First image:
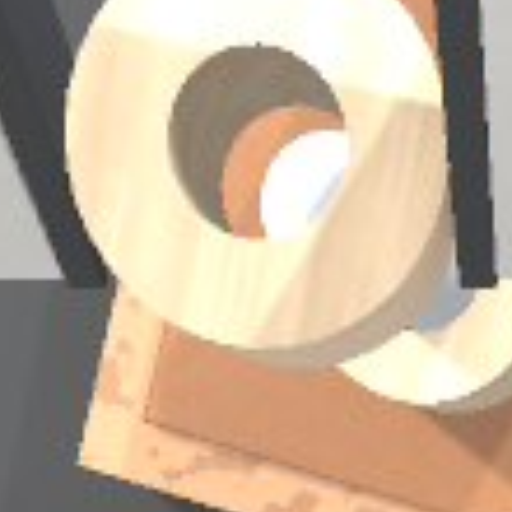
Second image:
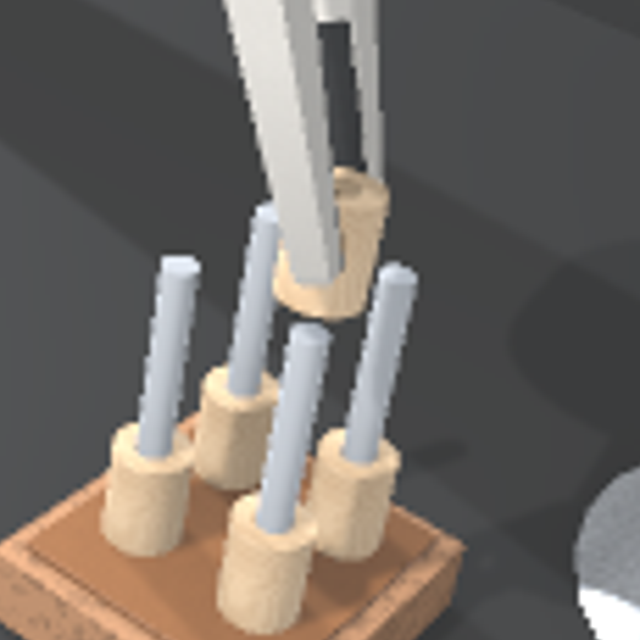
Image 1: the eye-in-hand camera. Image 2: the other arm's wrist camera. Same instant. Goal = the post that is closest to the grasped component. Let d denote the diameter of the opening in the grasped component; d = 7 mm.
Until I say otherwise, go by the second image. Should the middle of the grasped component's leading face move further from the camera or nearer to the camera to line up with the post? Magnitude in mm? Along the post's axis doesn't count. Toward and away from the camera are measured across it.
0 mm
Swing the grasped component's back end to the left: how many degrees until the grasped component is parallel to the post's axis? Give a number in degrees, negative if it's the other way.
1
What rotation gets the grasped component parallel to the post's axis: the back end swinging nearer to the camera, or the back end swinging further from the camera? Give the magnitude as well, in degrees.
4° nearer
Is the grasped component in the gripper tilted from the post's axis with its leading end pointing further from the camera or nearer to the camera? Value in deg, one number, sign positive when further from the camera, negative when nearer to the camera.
-4
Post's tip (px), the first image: (328,205)
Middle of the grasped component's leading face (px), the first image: (299,190)
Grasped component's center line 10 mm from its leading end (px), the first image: (279,167)
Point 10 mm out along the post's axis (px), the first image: (295,183)
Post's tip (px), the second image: (310,333)
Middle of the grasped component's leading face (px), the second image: (318,295)
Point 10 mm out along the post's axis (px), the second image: (321,281)
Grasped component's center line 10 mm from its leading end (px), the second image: (330,240)
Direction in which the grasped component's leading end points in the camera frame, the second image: [-0.15, 0.89, 0.43]
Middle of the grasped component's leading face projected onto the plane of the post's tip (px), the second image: (310,334)
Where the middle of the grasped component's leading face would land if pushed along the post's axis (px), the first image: (323,207)
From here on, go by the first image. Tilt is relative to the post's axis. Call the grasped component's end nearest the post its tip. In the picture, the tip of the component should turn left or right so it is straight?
right
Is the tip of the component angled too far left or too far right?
Too far left
